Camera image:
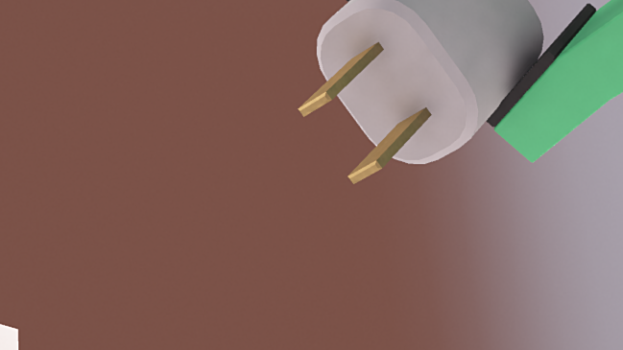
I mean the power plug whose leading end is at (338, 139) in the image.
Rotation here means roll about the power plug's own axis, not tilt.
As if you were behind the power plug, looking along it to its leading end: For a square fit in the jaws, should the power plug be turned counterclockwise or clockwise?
Clockwise
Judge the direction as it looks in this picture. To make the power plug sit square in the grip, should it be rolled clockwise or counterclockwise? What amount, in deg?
Counterclockwise, 16°
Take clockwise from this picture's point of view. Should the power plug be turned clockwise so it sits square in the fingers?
No
